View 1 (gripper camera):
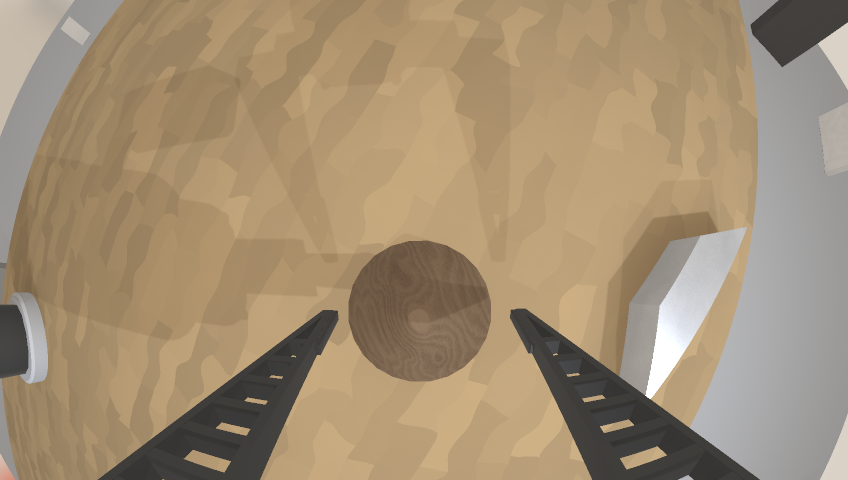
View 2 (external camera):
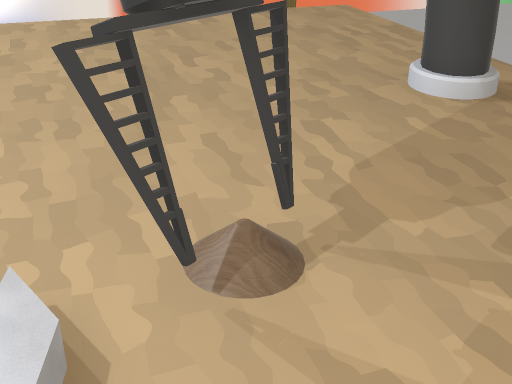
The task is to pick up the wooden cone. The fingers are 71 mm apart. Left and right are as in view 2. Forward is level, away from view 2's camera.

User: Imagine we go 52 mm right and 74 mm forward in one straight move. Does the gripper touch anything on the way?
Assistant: Yes.
